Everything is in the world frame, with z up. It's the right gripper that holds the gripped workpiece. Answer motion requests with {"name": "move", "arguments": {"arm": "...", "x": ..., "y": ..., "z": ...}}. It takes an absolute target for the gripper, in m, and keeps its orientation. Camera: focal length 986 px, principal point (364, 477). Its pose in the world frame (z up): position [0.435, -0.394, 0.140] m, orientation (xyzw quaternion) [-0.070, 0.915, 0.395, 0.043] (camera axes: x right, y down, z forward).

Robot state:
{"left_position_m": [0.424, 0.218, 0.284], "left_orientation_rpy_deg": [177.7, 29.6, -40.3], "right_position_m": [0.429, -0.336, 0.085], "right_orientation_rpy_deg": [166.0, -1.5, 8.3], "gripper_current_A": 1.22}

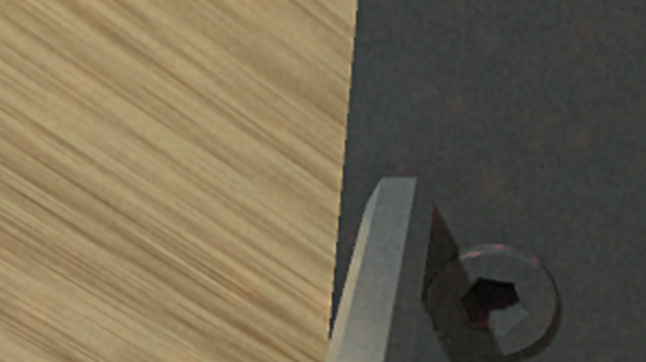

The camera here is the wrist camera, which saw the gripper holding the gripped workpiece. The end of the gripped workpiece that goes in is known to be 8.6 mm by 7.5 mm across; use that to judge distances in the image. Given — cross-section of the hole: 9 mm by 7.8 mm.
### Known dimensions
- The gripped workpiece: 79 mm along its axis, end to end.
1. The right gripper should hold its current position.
{"name": "move", "arguments": {"arm": "right", "x": 0.429, "y": -0.336, "z": 0.085}}

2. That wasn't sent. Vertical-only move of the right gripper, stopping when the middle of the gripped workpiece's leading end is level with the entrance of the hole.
{"name": "move", "arguments": {"arm": "right", "x": 0.429, "y": -0.336, "z": 0.084}}
